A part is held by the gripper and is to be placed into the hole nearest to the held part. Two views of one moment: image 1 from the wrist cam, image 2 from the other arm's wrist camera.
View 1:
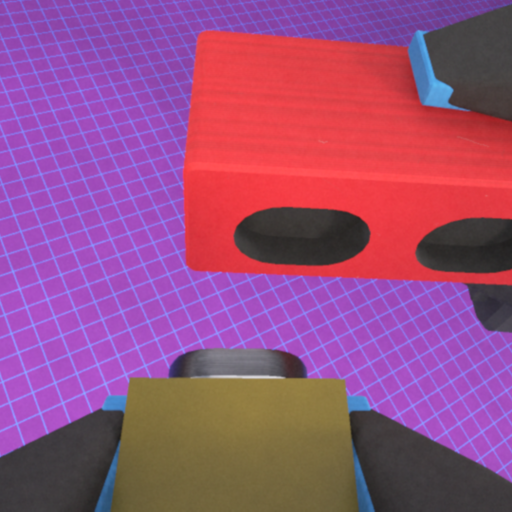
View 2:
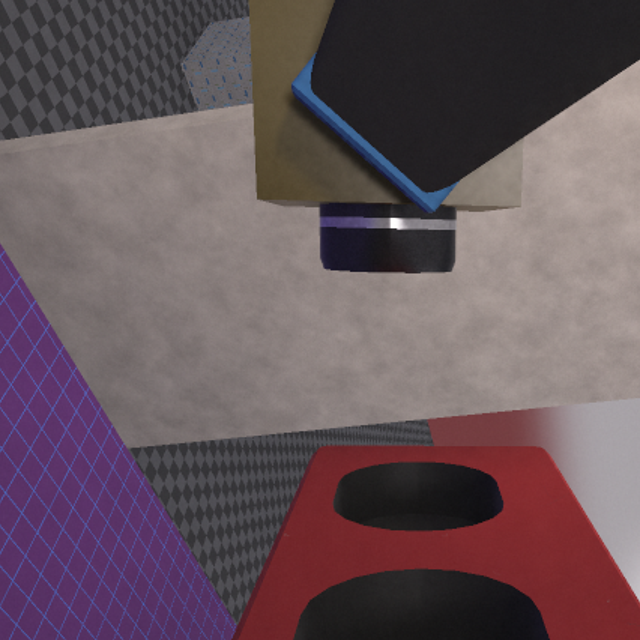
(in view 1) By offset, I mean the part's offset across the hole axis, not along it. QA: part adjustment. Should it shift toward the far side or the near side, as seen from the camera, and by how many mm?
Near side, 3 mm

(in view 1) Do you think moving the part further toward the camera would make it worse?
No

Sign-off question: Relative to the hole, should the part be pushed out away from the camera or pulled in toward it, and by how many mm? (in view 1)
In toward the camera, 3 mm

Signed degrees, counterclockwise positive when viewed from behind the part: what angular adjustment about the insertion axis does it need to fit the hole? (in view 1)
-3

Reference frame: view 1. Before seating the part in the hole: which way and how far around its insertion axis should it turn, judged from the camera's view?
clockwise 3°

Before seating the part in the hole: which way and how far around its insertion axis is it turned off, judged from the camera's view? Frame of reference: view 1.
counterclockwise 3°

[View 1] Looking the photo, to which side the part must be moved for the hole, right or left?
Right

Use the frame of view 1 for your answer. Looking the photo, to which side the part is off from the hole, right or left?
Left

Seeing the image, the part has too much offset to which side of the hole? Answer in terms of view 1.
The left
